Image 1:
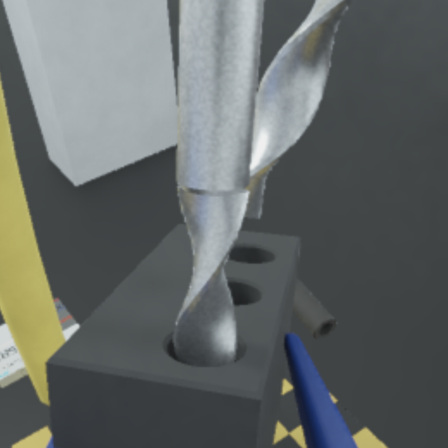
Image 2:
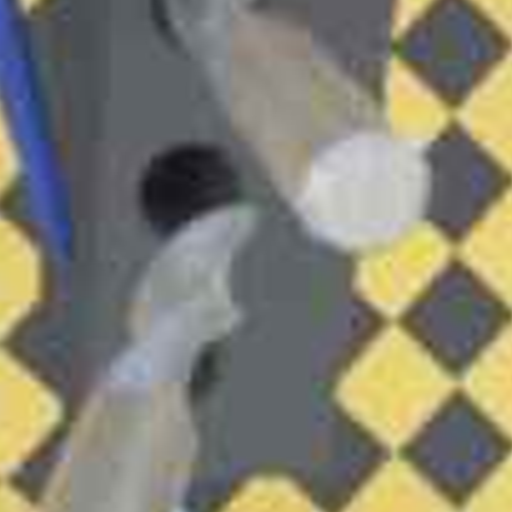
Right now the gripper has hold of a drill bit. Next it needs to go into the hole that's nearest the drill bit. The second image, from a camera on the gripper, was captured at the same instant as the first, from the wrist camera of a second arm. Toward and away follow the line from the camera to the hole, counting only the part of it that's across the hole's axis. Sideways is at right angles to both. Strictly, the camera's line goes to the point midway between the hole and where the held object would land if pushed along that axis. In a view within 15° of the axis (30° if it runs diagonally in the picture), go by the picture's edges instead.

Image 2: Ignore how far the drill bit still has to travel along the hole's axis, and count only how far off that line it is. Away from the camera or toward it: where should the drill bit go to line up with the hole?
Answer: Away from it

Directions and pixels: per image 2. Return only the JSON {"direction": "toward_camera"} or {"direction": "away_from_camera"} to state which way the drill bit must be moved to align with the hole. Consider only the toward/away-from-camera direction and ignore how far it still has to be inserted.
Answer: {"direction": "away_from_camera"}

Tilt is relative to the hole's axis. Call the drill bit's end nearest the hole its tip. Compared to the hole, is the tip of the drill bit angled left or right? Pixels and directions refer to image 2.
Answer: Right.
